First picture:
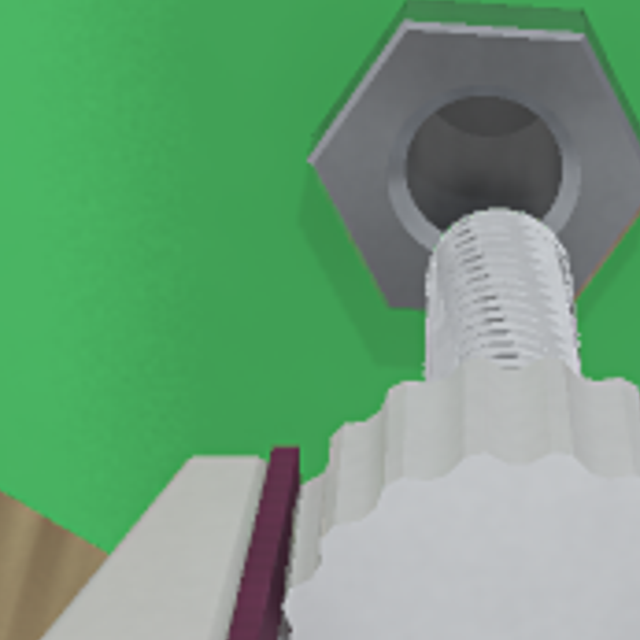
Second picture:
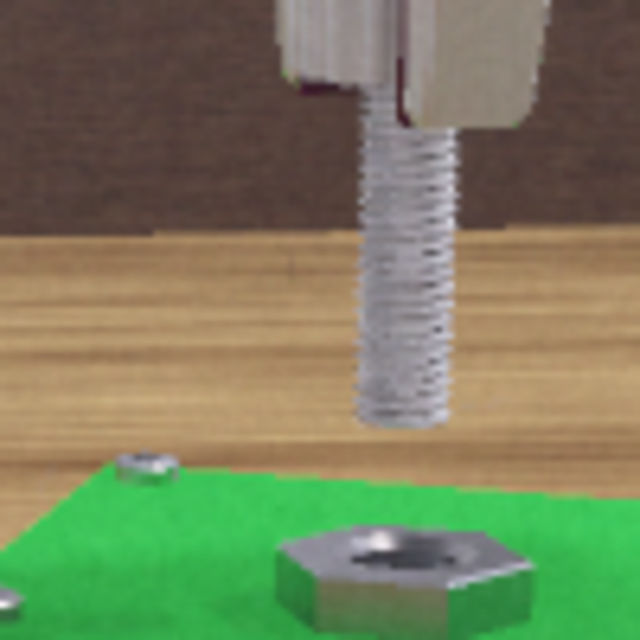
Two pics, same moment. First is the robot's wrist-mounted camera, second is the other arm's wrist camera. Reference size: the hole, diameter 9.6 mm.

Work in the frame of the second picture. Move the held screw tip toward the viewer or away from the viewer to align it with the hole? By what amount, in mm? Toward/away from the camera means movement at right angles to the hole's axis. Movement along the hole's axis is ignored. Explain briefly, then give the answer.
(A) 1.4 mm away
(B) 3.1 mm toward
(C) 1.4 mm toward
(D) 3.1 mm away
The second picture: tip at [401, 419], hole at [404, 551]
The first picture: tip at [498, 271], hole at [483, 176]
Let g be the gap along the axis, d the offset away from the second picture's camera, and s the offset to the right in the second picture
s ≈ -0.7 mm
In the second picture it looks 10.7 mm out along the axis: 0.97 g + 0.24 d = 10.7
In the first picture it looks 1.1 mm across the axis (right is positive): -0.93 d + 0.35 s = 1.1
Solving: g = 11.4 mm, d = -1.4 mm
Answer: A
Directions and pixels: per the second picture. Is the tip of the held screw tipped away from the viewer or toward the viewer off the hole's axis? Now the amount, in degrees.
away, 2°
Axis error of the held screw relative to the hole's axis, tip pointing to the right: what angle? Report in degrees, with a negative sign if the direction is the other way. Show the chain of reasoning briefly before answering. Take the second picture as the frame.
Tip at [401, 419]
20 mm back along its center line: [408, 175]
If it were straight, that would be at [410, 173]
The difference has a component of 2.8 px to the left
At about 12.62 px/mm, that's 2.8 / 12.62 = 0.2 mm
Its tail end leans asin(0.2 / 20) = 1° that way, so its tip points to the right
Answer: 1
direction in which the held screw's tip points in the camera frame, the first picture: [-0.04, -0.29, 0.96]
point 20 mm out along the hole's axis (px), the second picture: [414, 311]
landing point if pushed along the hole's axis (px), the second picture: [396, 555]
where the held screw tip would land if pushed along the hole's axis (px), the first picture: [501, 195]
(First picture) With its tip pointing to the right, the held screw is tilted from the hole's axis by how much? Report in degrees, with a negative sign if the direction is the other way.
-2
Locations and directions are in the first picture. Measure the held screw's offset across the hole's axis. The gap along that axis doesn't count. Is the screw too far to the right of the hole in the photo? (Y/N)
Y
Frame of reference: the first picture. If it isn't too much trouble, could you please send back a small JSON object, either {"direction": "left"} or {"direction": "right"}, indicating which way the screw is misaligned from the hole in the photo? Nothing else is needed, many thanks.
{"direction": "right"}
